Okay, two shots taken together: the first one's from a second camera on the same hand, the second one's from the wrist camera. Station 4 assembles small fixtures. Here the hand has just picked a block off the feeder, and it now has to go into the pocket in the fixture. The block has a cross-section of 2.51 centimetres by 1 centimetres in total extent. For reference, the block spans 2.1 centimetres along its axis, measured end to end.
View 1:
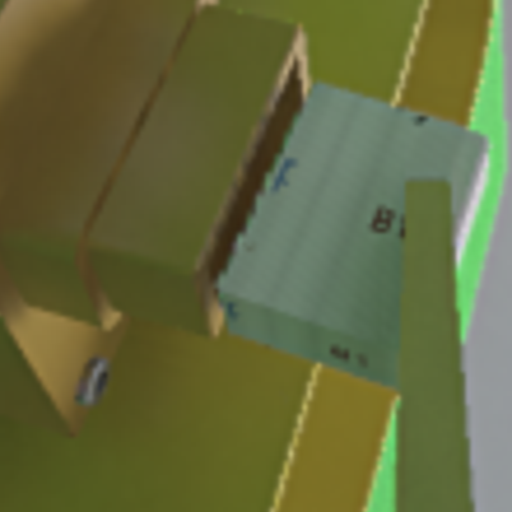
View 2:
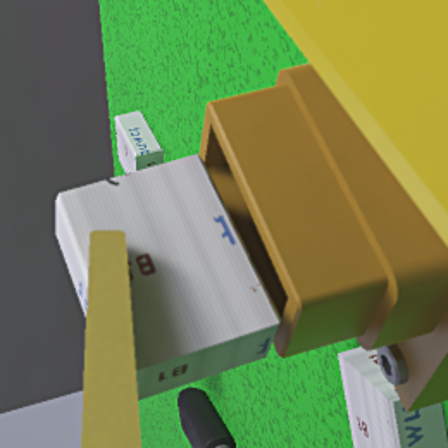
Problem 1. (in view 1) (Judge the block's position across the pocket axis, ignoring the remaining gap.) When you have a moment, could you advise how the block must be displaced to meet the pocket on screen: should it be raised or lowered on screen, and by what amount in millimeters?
Raised, 2.1 mm
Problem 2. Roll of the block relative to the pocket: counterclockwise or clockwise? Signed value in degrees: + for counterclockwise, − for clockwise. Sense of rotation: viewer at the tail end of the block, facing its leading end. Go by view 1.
0
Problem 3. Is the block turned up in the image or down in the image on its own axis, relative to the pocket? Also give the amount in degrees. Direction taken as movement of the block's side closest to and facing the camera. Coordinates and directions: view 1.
0°
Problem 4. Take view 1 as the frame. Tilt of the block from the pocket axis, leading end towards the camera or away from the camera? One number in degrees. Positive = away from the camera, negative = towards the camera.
0
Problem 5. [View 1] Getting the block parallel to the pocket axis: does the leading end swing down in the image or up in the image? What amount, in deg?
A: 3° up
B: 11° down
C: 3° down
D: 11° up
C
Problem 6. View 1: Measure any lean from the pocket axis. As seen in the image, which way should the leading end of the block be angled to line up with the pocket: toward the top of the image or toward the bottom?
bottom
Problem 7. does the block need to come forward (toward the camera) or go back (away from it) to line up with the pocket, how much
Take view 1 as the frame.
back, 1.8 mm
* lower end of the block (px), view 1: [268, 201]
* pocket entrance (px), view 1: [260, 177]
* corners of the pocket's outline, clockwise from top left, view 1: [297, 50], [304, 105], [221, 312], [207, 265]
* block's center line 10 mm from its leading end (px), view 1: [357, 230]
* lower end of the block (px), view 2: [235, 251]
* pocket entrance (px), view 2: [241, 227]
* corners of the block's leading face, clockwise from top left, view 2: [202, 159], [281, 319], [269, 349], [196, 193]
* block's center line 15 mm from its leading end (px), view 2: [126, 284]
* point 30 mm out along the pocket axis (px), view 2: [19, 285]
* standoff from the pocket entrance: 1.9 mm
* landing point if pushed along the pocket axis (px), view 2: [249, 247]
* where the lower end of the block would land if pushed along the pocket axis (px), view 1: [250, 196]
